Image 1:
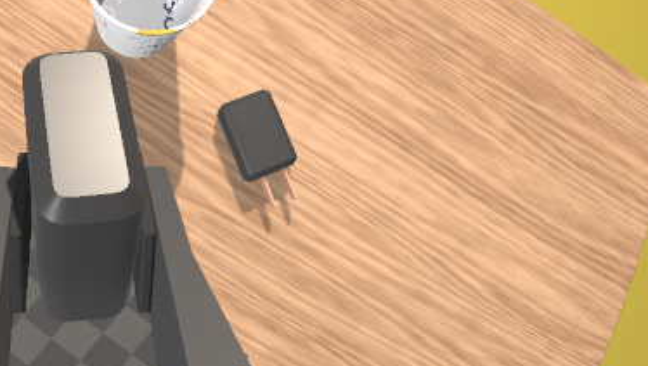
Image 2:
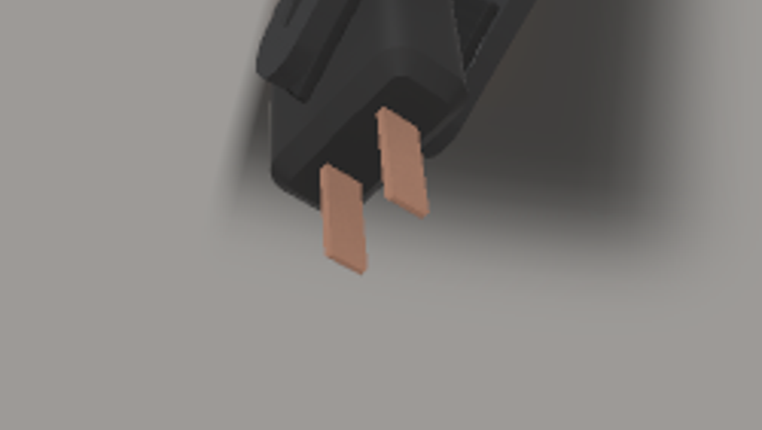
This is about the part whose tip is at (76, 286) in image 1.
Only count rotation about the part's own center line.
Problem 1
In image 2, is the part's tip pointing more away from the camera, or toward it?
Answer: Toward
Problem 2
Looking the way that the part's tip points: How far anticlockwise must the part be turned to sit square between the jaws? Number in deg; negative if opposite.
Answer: -6
